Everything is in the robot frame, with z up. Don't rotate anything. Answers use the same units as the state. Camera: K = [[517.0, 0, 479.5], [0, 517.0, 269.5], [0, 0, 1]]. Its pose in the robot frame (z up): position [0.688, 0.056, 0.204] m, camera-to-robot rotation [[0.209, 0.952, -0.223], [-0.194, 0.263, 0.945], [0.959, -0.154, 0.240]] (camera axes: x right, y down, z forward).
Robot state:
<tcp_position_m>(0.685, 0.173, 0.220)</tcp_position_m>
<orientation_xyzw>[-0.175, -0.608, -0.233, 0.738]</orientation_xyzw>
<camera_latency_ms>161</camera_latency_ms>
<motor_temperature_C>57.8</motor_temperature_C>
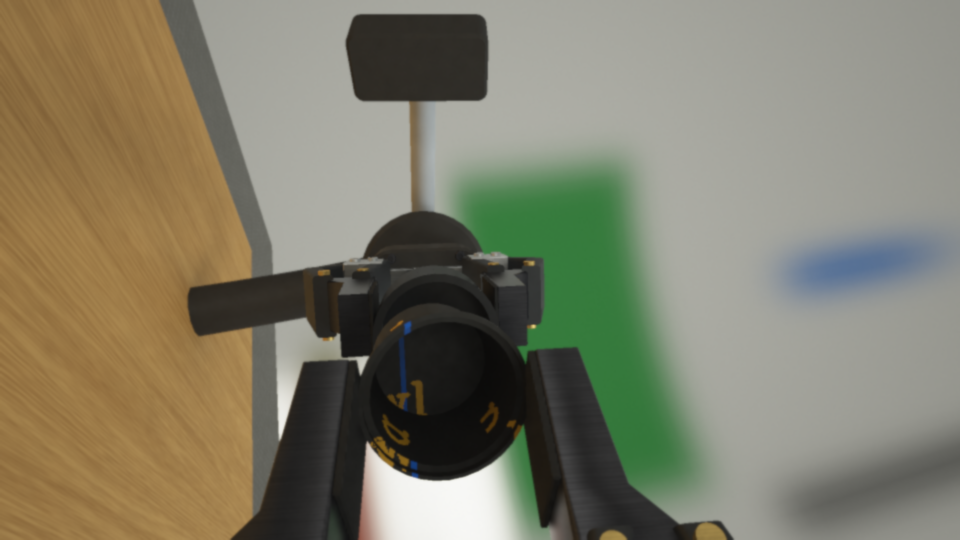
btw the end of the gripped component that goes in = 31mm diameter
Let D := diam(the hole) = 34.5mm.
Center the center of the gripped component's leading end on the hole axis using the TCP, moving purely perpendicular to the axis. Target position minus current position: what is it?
(0.000, 0.000, 0.003)

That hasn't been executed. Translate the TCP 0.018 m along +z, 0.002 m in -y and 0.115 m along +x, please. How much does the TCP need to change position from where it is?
(0.115, -0.002, 0.018)
